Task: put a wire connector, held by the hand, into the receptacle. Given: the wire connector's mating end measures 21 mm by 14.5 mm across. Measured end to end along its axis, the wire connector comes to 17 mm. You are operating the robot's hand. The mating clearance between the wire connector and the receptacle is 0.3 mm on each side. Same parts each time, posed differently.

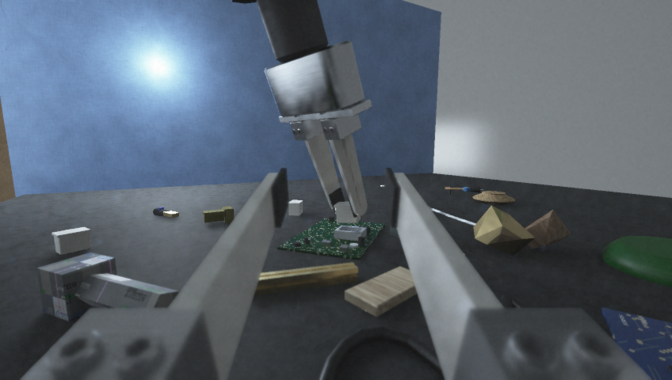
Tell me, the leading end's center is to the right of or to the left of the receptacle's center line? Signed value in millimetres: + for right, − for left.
-2
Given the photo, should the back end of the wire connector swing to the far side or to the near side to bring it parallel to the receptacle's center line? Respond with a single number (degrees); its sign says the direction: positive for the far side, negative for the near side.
4
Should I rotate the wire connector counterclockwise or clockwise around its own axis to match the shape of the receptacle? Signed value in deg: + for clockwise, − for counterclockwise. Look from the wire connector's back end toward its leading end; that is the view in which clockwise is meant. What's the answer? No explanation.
2
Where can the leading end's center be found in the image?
[348, 220]
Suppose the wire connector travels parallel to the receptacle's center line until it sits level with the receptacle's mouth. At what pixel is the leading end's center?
[348, 229]

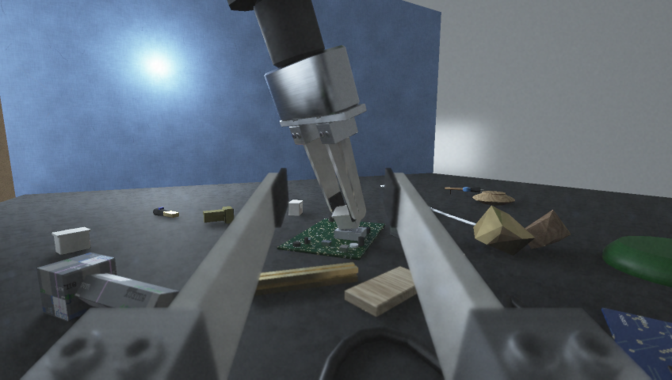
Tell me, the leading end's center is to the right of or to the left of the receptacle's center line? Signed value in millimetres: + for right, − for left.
-1
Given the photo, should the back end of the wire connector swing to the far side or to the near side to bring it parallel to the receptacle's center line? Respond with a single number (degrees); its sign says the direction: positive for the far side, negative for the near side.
23
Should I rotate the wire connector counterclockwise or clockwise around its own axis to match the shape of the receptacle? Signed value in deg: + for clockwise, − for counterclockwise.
-2
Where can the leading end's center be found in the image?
[350, 224]
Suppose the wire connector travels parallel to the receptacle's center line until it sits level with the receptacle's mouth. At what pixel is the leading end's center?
[349, 229]

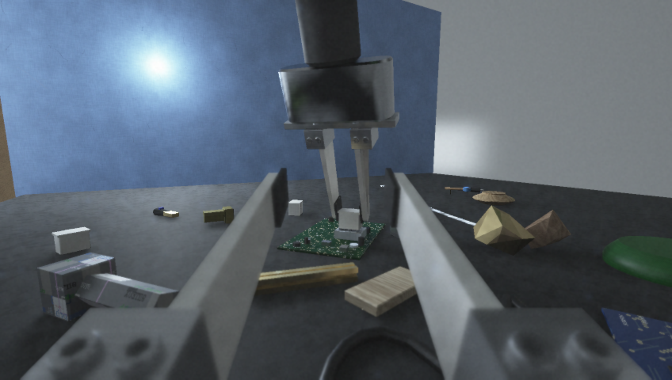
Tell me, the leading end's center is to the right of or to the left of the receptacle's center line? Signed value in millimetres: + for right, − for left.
0
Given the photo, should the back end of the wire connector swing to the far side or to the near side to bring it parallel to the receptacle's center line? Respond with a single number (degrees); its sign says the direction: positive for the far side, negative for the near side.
0
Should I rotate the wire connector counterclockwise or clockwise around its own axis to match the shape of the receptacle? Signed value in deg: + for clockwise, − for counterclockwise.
0
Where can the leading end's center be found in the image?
[350, 227]
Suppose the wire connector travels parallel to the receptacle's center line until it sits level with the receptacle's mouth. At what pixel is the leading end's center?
[350, 229]

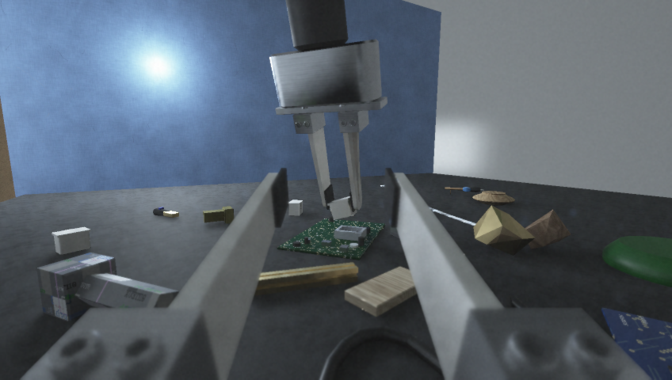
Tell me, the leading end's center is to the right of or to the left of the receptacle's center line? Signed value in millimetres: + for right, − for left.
-5
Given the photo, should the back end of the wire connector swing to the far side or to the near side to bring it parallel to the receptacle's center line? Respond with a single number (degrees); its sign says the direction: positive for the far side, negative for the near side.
-4
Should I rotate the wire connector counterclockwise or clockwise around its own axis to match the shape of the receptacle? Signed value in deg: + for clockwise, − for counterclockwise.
-4
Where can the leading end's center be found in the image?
[345, 216]
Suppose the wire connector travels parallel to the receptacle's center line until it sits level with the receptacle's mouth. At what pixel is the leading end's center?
[345, 229]

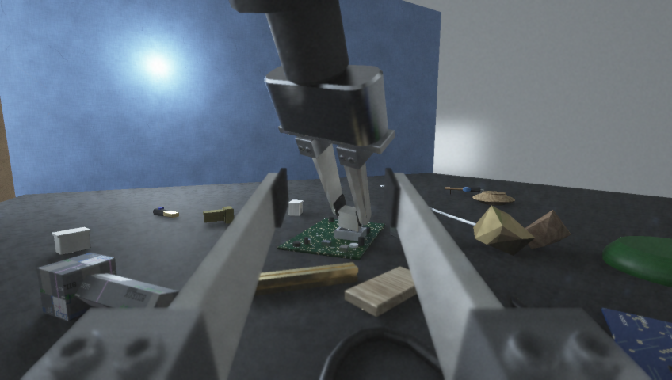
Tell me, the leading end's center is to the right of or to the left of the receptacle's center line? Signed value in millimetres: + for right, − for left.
0
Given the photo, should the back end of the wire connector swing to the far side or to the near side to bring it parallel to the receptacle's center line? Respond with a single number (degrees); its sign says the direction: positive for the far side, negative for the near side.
16
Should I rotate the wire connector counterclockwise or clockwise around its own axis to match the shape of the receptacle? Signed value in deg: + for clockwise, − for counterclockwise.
-7
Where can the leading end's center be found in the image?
[350, 225]
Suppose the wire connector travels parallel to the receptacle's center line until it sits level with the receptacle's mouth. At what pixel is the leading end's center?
[350, 229]

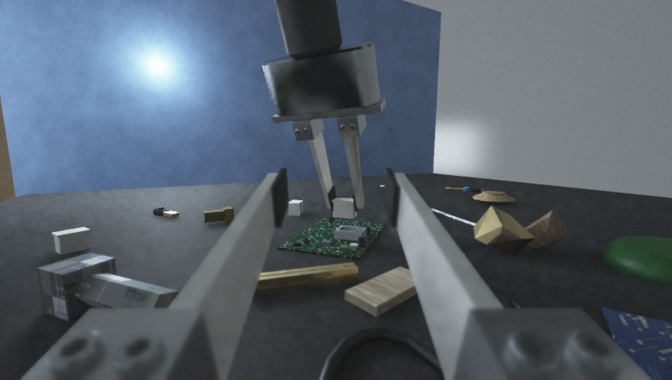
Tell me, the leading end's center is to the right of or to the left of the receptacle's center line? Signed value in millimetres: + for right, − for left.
-6
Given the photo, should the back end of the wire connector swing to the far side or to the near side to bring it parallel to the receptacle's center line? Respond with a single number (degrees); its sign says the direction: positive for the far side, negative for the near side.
0
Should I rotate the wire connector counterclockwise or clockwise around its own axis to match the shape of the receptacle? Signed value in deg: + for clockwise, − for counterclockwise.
2
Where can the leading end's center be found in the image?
[345, 216]
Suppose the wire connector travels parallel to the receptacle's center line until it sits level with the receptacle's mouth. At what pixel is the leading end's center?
[345, 227]

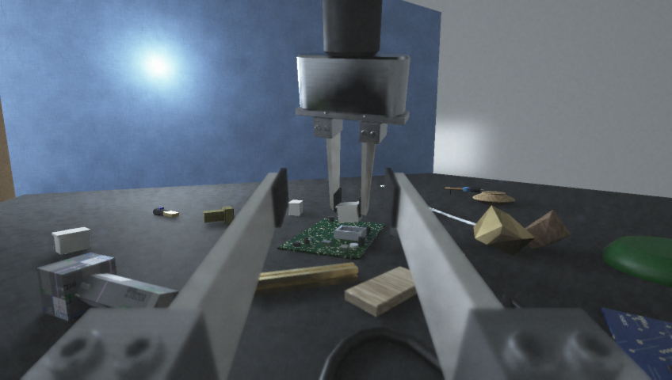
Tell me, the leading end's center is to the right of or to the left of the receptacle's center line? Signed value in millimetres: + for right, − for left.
0
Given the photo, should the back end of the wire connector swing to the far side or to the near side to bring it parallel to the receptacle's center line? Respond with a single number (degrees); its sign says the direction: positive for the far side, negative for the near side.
0
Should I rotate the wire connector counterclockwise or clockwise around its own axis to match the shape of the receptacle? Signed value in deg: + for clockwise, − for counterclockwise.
-1
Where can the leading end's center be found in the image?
[350, 220]
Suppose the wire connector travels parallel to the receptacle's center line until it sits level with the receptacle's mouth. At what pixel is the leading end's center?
[350, 227]

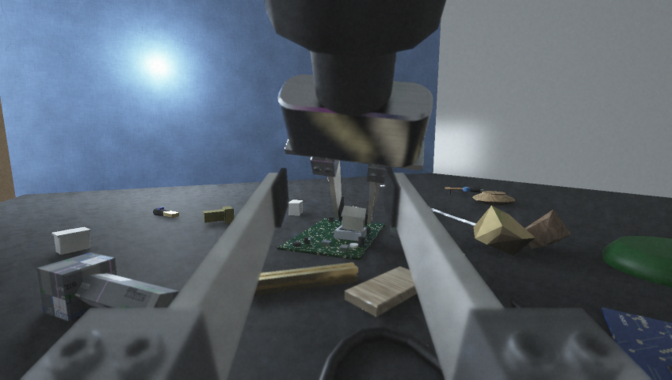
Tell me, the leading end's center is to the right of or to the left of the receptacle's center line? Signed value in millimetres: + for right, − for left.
3
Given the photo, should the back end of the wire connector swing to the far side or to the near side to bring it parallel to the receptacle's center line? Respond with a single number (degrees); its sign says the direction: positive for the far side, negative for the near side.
26
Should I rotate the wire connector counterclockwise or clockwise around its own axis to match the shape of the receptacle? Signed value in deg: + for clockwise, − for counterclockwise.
8
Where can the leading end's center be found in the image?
[353, 225]
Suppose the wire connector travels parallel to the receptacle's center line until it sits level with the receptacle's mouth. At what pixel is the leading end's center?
[353, 229]
